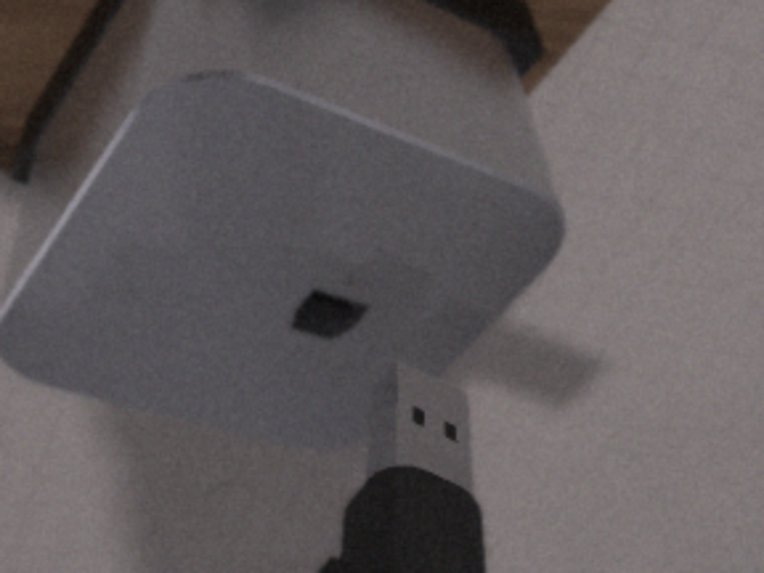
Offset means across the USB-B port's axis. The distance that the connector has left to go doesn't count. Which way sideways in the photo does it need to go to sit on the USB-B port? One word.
left
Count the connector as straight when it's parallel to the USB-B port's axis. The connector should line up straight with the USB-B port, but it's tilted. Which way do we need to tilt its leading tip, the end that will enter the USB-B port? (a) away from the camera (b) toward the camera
b
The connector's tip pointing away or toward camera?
away
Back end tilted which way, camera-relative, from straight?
Toward the camera.
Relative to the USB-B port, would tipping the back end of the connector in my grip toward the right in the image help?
Yes
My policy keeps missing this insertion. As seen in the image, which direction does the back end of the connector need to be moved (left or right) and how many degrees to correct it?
Right, 7 degrees
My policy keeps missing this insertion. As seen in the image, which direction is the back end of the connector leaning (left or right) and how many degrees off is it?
Left, 7 degrees
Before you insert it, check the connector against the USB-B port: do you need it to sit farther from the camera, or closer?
Farther
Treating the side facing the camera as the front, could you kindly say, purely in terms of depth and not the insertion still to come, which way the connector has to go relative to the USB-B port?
Toward the back
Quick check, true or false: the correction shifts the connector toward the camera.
False
